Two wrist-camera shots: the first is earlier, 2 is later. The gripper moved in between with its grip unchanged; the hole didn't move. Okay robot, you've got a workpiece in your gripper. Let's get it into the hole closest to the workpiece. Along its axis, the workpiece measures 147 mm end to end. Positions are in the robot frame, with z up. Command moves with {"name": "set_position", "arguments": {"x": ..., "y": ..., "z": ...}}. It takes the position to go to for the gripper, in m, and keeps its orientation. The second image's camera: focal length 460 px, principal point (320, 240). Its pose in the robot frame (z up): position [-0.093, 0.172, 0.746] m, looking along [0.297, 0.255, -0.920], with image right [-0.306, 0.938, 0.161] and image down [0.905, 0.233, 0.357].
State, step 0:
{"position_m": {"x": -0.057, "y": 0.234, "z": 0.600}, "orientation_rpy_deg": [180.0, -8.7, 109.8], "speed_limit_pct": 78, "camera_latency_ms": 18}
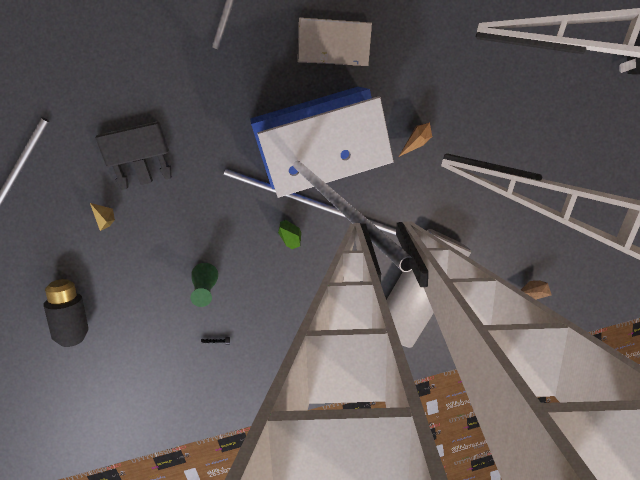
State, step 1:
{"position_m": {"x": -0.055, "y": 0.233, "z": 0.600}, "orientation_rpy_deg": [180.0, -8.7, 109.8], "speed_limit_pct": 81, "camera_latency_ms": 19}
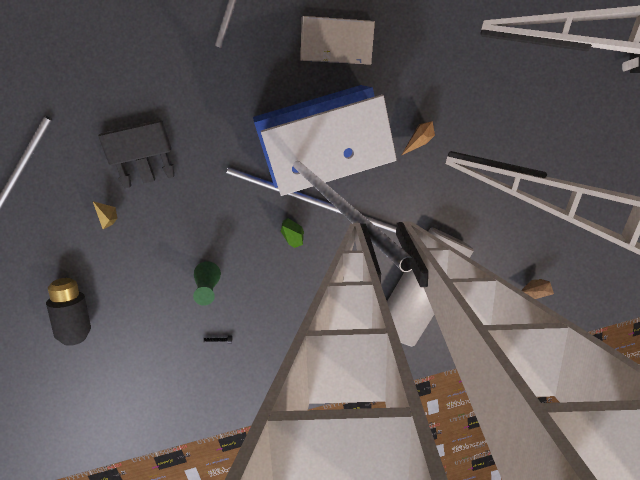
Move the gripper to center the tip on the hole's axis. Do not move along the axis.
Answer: {"name": "set_position", "arguments": {"x": -0.052, "y": 0.234, "z": 0.600}}
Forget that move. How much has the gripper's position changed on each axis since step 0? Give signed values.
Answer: {"x": 0.002, "y": -0.001, "z": 0.000}
